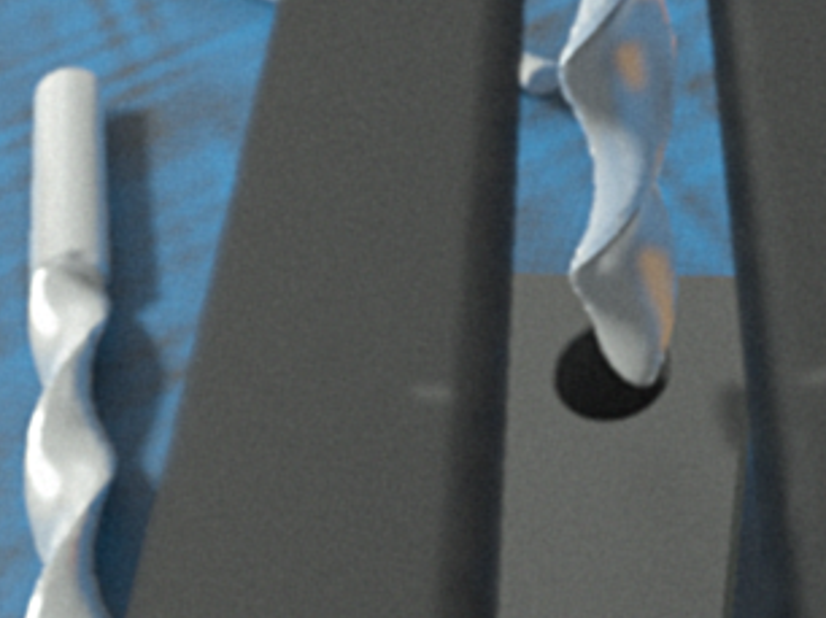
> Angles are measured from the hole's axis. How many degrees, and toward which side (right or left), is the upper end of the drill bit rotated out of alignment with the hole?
6° to the right
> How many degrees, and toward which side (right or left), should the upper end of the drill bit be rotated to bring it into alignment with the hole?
6° to the left
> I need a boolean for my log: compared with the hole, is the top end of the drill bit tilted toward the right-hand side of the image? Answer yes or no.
yes
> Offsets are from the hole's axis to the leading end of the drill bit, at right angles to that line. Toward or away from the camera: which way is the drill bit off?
Toward the camera
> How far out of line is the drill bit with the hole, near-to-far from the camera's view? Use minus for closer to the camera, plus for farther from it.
-5 mm
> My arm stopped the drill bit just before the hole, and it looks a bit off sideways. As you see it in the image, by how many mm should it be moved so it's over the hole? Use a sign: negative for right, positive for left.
+1 mm
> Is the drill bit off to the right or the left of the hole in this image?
The right
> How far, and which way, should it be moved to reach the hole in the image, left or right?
1 mm left
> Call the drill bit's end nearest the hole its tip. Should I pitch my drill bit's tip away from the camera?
No.
